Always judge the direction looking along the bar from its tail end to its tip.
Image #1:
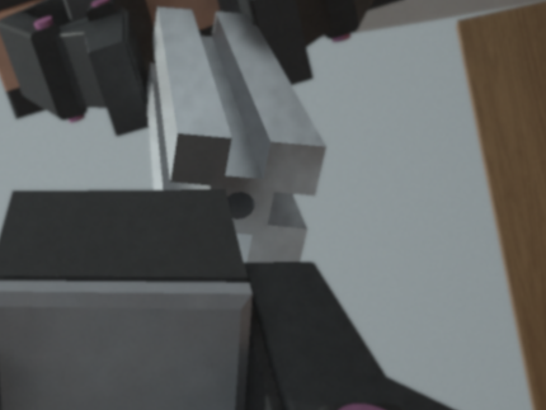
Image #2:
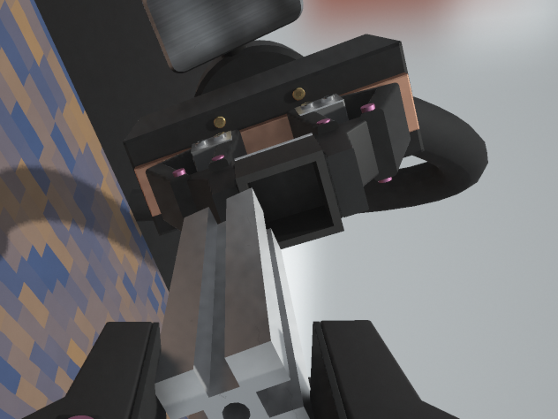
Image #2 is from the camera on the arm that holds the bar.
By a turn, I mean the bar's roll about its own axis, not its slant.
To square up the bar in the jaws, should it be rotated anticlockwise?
no
